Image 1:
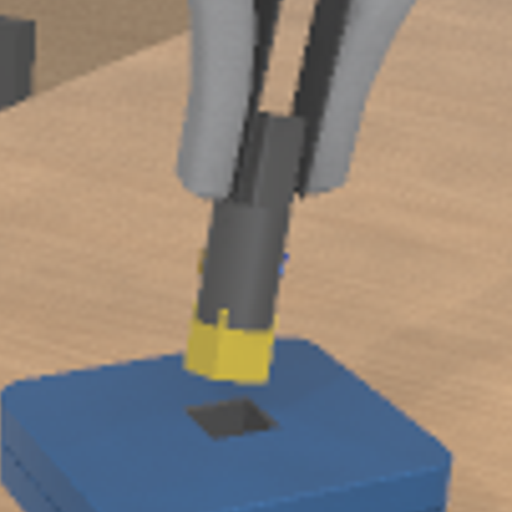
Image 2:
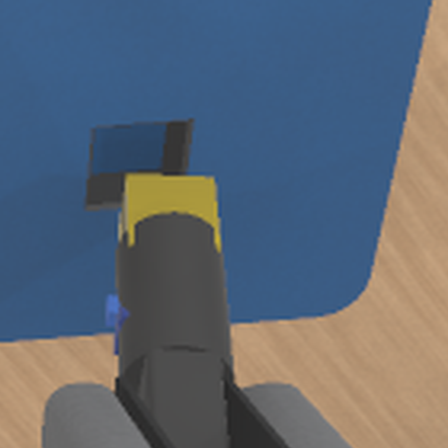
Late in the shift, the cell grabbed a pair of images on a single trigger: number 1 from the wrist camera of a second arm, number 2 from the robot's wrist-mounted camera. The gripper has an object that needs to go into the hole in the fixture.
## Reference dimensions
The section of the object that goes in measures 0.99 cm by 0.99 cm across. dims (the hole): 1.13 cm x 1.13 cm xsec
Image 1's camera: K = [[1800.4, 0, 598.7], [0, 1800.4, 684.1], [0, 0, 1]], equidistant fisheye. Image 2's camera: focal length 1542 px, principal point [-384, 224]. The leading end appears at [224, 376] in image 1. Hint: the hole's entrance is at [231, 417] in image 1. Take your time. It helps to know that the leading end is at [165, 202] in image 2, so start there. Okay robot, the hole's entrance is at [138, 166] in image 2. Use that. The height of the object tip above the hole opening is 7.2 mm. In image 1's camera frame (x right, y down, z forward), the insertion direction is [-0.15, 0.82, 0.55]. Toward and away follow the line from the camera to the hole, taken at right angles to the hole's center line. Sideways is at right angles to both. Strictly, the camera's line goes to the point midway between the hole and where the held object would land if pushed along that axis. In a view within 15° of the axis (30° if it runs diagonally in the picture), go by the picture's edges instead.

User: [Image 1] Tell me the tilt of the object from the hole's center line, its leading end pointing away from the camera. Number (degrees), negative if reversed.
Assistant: -18

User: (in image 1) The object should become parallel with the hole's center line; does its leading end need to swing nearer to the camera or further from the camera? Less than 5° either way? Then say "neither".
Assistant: Further

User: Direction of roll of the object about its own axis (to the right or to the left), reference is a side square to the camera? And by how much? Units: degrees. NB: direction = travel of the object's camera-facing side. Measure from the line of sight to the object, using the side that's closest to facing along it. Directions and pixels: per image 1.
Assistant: Hard to tell from this view: probably between 8° right and 47° right. I'd look again from closer, or from another side.

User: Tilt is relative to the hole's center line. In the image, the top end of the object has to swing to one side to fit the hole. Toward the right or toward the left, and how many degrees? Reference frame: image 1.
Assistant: Toward the left, 5°

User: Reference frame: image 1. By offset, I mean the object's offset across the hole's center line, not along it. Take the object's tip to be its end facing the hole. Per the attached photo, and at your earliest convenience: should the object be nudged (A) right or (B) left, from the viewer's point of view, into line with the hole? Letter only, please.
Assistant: A

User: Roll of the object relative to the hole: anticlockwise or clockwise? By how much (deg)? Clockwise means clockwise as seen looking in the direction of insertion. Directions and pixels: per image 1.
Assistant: 1° anticlockwise

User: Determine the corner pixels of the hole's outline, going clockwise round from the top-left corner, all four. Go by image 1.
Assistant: [185, 409], [245, 398], [277, 426], [215, 437]

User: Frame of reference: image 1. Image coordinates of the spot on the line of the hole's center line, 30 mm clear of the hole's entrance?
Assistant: [243, 245]

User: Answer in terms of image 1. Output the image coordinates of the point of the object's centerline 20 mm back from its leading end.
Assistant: [244, 253]

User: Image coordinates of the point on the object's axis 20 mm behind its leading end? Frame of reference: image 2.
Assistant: [173, 331]

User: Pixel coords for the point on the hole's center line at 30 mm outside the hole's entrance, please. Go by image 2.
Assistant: [219, 312]

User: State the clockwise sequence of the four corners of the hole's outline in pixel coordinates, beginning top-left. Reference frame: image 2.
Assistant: [96, 131], [189, 123], [179, 200], [88, 207]

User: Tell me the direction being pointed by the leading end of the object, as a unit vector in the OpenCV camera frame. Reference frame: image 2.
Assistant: [0.19, -0.73, 0.65]

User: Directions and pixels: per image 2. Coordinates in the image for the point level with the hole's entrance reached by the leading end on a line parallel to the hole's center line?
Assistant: [147, 170]

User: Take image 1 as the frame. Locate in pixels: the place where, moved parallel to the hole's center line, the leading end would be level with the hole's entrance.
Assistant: [222, 416]

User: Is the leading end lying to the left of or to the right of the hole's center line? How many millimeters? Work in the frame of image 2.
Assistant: 0.6 mm right
